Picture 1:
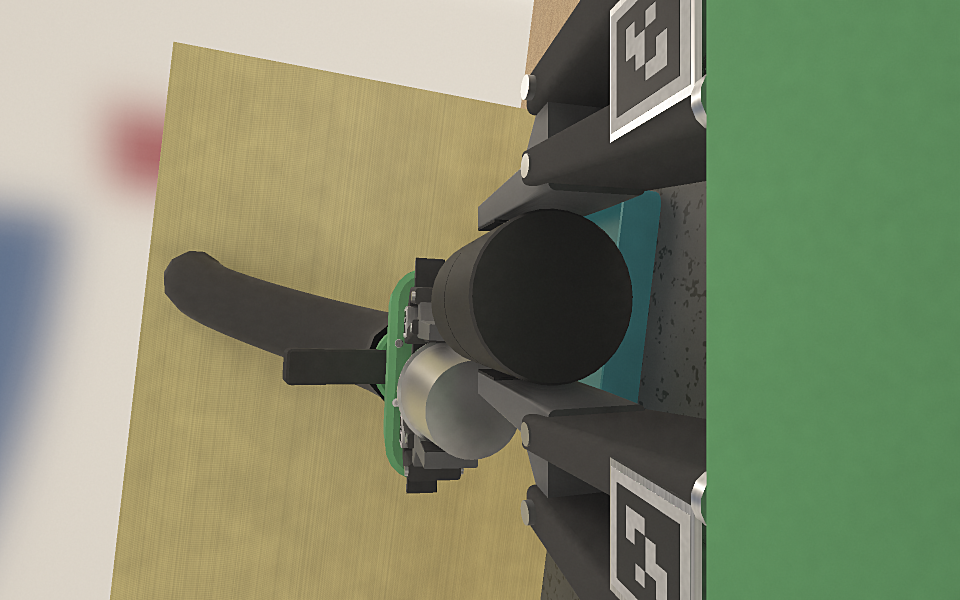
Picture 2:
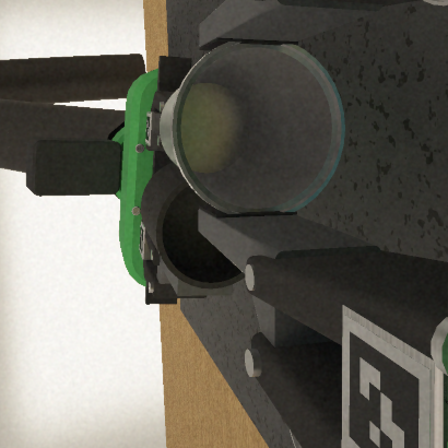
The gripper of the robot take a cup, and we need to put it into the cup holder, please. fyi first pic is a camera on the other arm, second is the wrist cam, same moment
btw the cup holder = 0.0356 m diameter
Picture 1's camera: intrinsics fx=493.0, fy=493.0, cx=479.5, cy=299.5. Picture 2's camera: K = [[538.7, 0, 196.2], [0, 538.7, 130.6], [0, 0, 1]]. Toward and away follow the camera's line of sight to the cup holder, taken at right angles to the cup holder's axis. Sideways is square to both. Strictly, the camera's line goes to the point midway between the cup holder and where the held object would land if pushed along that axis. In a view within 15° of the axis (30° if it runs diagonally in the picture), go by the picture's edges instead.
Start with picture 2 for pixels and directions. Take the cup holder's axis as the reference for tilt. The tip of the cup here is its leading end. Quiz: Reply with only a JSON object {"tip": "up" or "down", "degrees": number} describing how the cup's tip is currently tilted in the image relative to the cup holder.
{"tip": "down", "degrees": 3}
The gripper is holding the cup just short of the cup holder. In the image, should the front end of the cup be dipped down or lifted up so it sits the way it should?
up
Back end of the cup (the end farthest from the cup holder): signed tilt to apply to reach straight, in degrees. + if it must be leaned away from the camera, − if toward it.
-2°
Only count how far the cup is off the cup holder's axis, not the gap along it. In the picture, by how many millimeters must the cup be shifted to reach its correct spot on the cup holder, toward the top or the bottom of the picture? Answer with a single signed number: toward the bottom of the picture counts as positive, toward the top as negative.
+28.8 mm
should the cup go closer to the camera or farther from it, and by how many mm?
farther from the camera, 19.6 mm
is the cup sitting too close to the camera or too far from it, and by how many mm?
too close to the camera, 19.6 mm
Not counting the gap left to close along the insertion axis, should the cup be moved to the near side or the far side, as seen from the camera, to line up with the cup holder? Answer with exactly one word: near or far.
far
